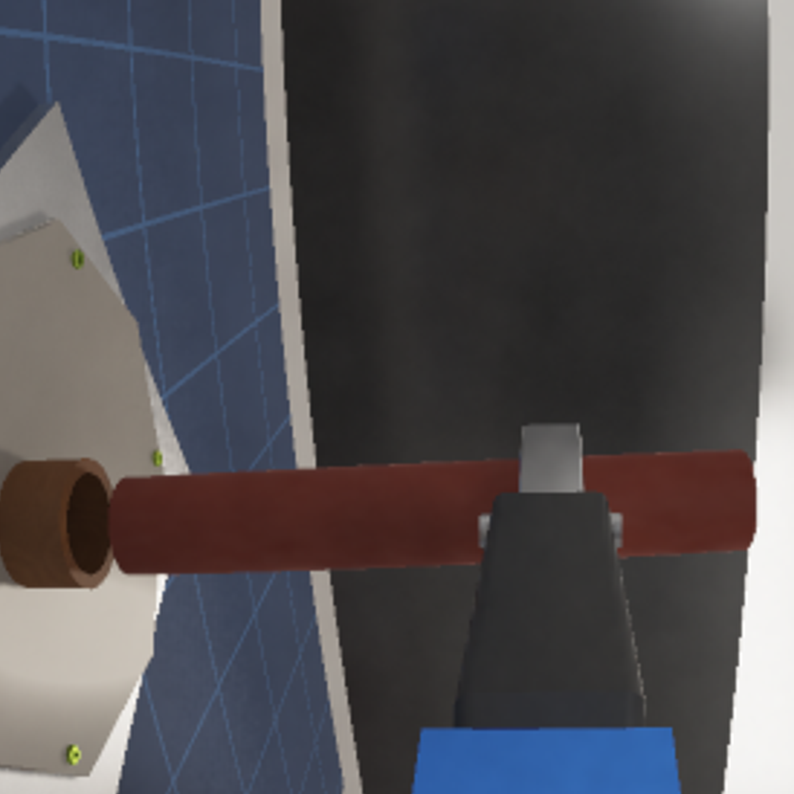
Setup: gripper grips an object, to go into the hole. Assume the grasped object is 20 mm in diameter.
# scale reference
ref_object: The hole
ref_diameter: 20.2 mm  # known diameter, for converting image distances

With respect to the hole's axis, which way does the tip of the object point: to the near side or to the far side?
near side

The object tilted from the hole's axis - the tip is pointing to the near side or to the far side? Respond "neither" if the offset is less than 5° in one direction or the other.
neither

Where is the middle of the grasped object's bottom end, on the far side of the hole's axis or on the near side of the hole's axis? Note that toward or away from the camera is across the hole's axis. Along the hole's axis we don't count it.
far side

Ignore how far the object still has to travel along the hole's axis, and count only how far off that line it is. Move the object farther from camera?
No

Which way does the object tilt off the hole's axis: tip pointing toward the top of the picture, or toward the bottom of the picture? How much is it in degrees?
1° down

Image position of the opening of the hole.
[90, 523]

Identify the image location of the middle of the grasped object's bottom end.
[128, 526]

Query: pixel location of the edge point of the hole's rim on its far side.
[111, 523]

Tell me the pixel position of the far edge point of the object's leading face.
[145, 526]

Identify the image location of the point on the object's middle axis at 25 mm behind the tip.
[243, 522]

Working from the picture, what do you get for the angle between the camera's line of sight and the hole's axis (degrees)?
63

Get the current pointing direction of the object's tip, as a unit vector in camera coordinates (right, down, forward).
[-1.00, 0.04, -0.03]

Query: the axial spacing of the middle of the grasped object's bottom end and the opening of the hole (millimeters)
5

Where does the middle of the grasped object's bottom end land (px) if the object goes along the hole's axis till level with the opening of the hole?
[104, 526]

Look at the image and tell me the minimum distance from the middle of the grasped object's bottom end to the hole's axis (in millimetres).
7
